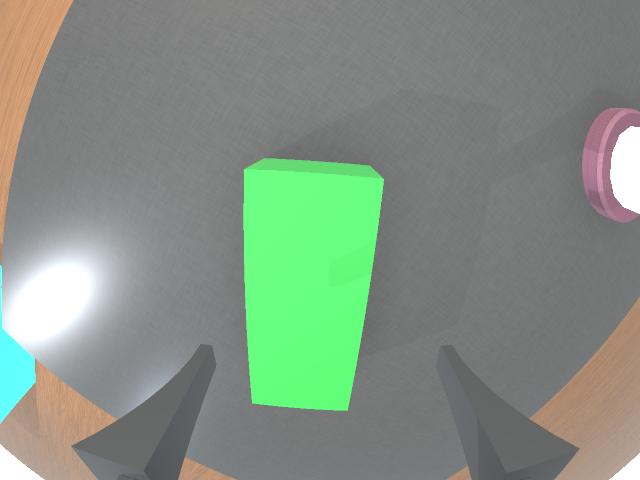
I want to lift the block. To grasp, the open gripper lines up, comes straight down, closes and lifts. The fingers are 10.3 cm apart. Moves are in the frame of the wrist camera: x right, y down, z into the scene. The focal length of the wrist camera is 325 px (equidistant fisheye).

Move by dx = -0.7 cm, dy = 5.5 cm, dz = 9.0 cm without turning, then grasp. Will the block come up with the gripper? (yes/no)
no

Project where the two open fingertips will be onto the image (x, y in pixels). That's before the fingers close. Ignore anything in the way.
(247, 380) and (383, 382)

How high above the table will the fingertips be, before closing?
1.7 cm

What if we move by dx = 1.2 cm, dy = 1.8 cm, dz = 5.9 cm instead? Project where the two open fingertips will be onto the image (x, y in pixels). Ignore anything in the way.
(261, 351) and (422, 349)

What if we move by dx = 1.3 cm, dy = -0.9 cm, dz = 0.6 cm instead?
(243, 334) and (459, 331)

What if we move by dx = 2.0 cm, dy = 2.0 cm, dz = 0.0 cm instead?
(257, 395) and (470, 388)

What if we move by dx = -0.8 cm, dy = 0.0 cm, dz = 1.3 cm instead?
(207, 345) and (415, 348)

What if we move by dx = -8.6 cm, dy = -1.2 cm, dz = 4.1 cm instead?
(112, 303) and (262, 313)

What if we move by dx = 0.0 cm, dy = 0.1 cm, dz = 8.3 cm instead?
(250, 315) and (397, 316)

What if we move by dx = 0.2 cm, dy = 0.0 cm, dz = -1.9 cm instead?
(205, 370) and (458, 369)

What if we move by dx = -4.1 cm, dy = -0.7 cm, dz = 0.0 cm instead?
(137, 333) and (349, 345)
